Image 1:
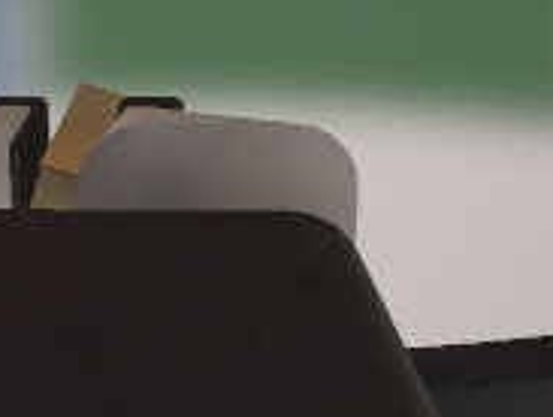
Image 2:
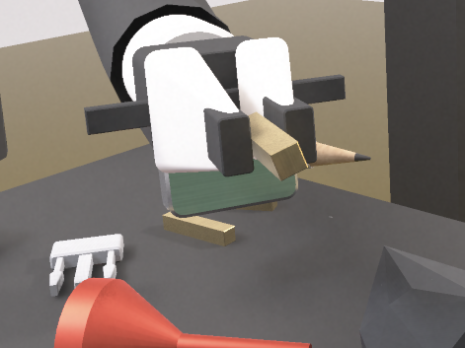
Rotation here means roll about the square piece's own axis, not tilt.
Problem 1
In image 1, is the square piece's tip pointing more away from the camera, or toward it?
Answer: away
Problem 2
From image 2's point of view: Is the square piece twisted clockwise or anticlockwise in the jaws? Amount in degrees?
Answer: anticlockwise, 18°
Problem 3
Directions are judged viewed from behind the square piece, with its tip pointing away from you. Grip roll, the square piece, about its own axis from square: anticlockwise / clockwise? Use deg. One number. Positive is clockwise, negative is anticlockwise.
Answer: 18
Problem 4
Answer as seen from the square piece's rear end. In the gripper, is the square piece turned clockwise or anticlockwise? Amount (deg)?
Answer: clockwise, 18°
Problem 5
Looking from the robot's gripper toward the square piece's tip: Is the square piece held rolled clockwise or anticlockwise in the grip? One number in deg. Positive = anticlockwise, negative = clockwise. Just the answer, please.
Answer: -18
